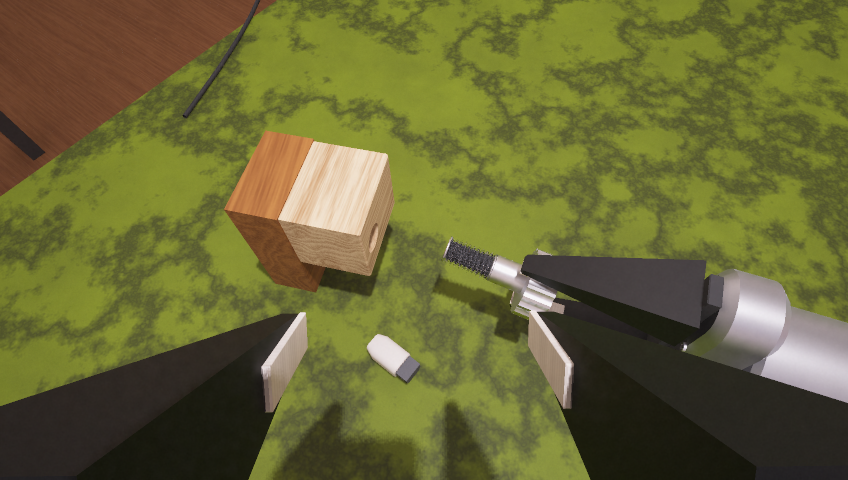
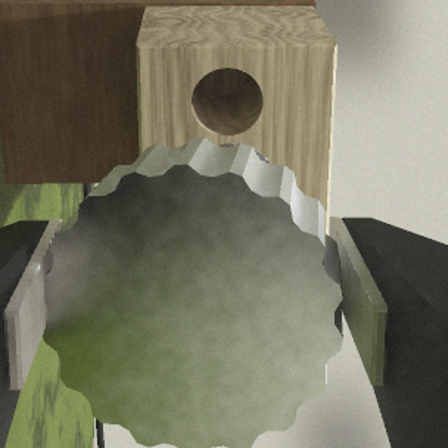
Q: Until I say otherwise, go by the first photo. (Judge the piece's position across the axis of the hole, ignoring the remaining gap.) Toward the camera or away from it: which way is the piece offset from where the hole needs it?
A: Away
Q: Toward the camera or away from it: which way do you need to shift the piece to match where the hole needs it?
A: Toward
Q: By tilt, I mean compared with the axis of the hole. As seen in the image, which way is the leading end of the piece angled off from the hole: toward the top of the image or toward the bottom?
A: top
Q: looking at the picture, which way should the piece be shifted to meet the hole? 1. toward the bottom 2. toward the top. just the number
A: 1
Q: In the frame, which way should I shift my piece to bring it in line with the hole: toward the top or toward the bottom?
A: bottom
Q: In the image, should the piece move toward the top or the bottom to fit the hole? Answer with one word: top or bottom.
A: bottom
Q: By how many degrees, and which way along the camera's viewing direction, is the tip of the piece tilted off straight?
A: 4° toward the camera
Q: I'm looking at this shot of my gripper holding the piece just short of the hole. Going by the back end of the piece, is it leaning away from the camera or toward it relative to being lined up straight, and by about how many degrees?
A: Away from the camera, 4°
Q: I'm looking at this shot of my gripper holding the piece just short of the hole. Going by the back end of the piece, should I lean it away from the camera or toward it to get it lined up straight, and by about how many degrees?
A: Toward the camera, 4°
